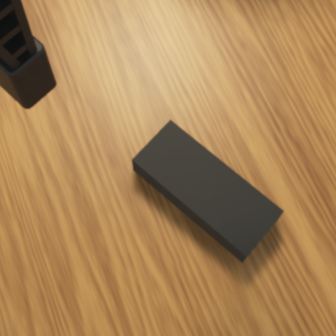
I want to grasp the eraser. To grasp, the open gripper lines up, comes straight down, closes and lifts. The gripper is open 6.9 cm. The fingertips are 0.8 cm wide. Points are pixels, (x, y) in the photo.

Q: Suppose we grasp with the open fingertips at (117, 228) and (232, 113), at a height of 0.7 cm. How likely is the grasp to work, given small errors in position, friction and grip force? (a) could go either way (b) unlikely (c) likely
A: c
